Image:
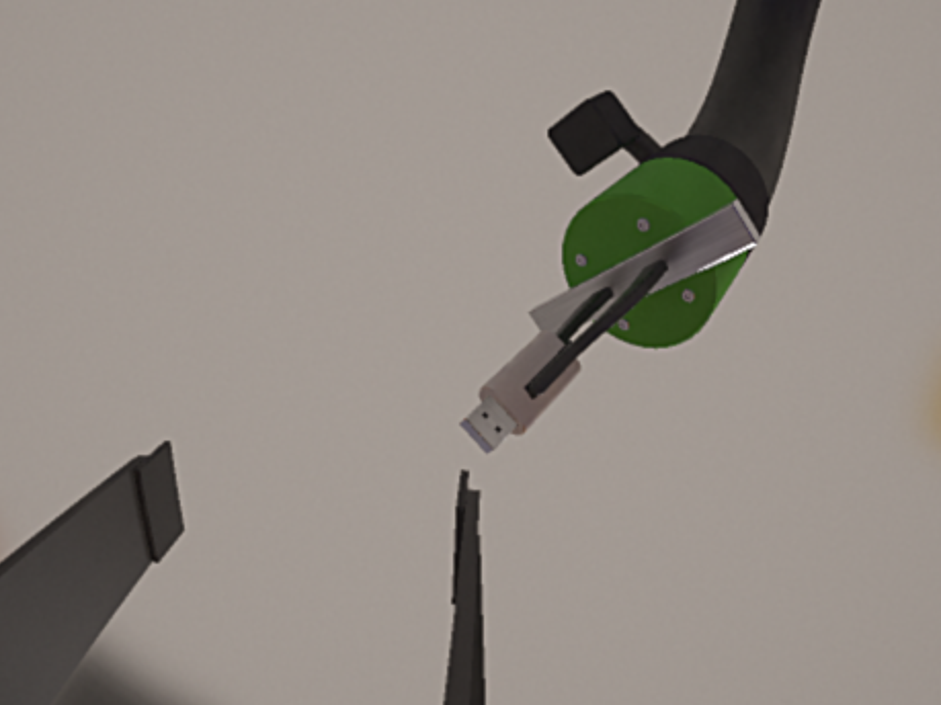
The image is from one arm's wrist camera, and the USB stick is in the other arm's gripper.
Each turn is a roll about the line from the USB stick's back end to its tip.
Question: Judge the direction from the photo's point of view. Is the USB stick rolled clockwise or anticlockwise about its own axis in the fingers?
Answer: Anticlockwise

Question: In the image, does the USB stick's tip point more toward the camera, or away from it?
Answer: Toward

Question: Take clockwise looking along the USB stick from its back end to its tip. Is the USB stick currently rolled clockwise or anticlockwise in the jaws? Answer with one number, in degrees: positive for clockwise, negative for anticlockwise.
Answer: 11
